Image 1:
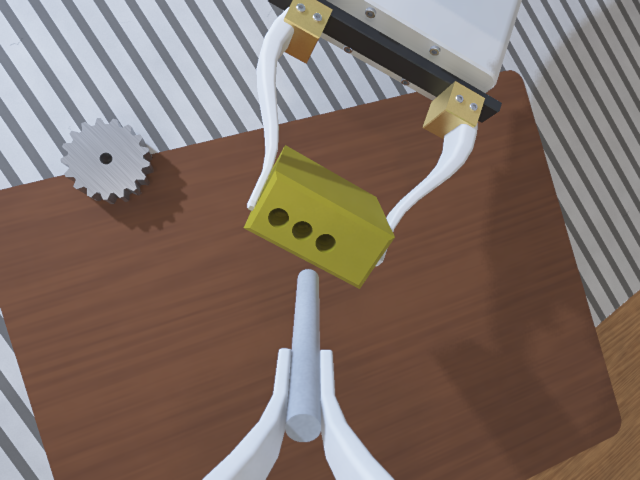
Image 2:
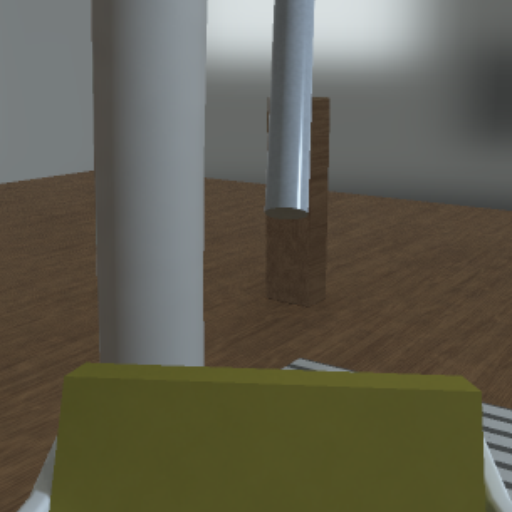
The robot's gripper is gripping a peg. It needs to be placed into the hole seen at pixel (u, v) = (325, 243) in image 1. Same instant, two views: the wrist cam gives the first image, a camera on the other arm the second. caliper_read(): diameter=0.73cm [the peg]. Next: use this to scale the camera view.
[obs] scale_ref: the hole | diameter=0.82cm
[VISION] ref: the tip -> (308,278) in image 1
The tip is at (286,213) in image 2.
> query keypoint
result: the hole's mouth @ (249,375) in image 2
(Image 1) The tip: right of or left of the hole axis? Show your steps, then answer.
Tip at (308,278), hole at (325,243)
Gap along the axis ≈ 27.1 mm
Pushed straight in, it lands at (309,249)
Its miss has a component of 16.4 px left
Scale that way ≈ 2.51 px/mm
Offset = 16.4 / 2.51 = 6.5 mm
Answer: Left
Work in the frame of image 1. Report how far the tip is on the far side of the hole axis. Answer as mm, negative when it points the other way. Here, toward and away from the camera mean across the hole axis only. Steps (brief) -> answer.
Image 1: tip at (308,278), hole at (325,243)
Image 2: tip at (286,213), hole at (249,375)
Let g be the gap along the axis, d the offset away from image 1's camera, and s the offset to the right in image 1
s ≈ -6.5 mm
In image 1 it looks 11.8 mm out along the axis: 0.37 g + 0.93 d + 0.05 s = 11.8
In image 2 it looks 26.7 mm out along the axis: 1.0 g - 0.06 d + 0.03 s = 26.7
Solving: g = 27.0 mm, d = 2.3 mm
Answer: +2.3
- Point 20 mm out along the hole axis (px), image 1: (326,263)
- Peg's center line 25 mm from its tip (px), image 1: (307,316)
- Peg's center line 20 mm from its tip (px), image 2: (290,103)
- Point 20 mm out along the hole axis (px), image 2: (255,246)
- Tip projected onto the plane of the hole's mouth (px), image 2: (280,378)
